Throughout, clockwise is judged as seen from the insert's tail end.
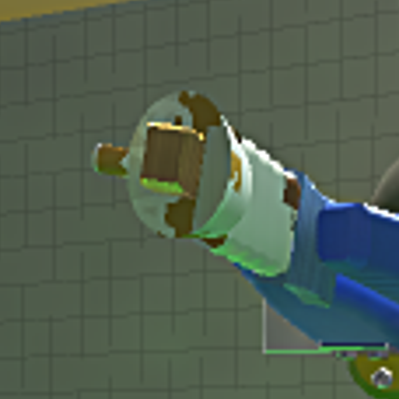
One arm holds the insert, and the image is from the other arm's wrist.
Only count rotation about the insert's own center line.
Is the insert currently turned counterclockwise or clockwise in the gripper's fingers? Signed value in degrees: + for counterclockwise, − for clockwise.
10
